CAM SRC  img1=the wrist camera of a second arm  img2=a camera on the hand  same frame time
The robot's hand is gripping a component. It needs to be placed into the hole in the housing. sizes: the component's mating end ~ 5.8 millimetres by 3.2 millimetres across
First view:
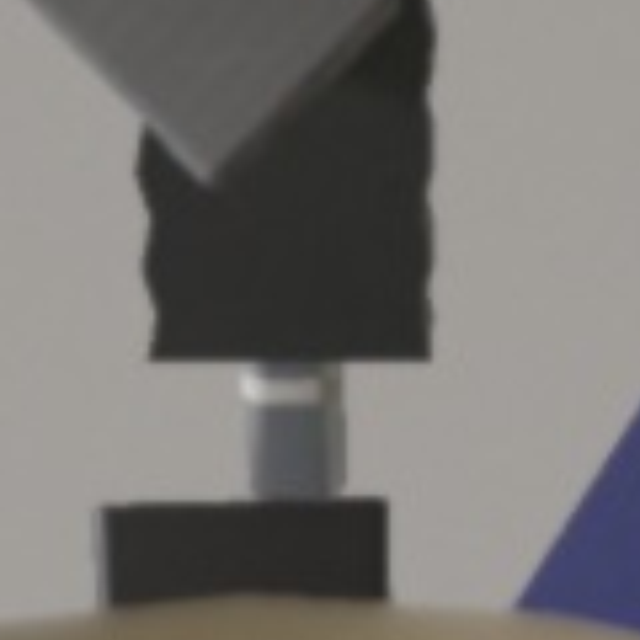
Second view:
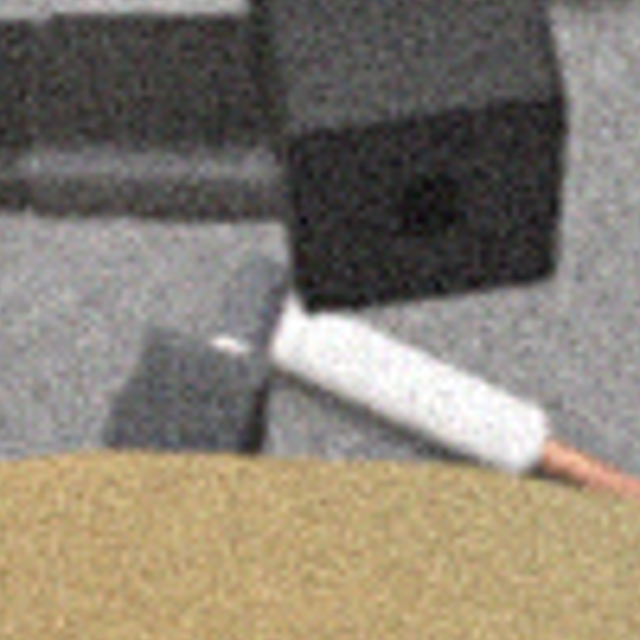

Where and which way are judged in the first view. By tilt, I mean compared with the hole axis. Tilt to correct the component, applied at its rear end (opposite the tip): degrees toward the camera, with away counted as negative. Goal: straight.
-27.1°
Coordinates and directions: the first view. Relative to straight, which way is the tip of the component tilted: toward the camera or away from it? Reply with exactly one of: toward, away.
away
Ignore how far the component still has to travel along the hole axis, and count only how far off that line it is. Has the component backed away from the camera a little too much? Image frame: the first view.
No
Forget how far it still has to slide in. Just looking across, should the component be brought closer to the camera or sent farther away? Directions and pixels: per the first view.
farther away
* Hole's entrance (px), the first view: [240, 501]
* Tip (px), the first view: [296, 487]
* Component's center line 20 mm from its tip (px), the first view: [287, 151]
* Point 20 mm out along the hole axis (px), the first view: [232, 173]
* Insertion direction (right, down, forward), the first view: [0.03, 0.99, 0.11]
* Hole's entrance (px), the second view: [427, 212]
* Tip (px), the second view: [265, 283]
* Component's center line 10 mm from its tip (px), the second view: [204, 426]
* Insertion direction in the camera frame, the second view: [-0.10, -0.86, 0.50]
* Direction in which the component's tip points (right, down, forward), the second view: [0.37, -0.82, 0.43]
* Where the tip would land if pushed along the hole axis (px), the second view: [263, 271]
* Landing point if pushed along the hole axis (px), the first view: [296, 501]
